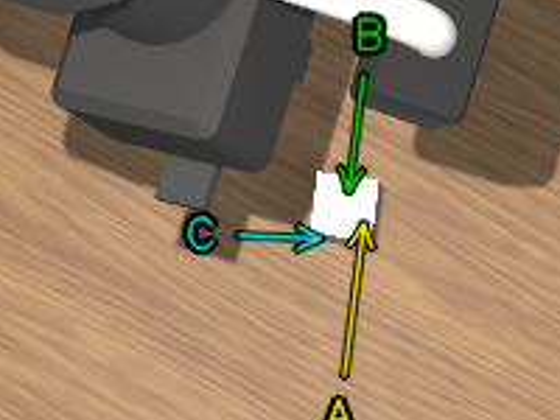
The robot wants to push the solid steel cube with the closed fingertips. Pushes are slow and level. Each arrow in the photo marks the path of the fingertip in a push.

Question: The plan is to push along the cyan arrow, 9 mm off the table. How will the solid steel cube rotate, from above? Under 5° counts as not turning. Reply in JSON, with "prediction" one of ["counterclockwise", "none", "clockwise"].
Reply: {"prediction": "counterclockwise"}
